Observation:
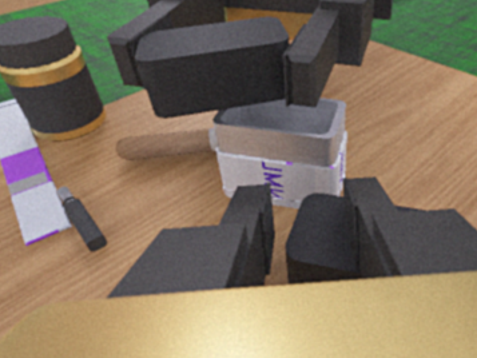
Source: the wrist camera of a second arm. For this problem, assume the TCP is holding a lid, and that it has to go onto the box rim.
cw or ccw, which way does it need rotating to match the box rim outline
cw
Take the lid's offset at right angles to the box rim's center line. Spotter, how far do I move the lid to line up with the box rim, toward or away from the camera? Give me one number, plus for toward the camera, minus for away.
+11.5 mm
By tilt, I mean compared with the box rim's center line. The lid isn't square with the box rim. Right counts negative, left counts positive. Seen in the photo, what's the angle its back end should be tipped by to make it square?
-2°
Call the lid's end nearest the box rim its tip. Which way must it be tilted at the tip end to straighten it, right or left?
left
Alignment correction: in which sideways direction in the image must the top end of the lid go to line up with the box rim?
Right
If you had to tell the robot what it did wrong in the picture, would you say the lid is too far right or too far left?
I'd say it's too far left.
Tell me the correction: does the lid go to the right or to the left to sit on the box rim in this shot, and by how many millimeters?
To the right, 22.3 millimeters
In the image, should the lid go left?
No
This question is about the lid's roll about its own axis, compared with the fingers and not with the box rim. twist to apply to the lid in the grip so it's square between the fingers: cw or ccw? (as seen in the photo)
cw
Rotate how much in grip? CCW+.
-27°
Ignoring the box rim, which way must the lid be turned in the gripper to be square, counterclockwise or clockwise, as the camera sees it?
It must be turned clockwise in the gripper.
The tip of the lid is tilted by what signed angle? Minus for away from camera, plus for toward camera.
+4°
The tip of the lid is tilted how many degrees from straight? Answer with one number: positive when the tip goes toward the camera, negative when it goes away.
+4°
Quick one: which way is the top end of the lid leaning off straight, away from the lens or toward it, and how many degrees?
Away from the lens, 4°
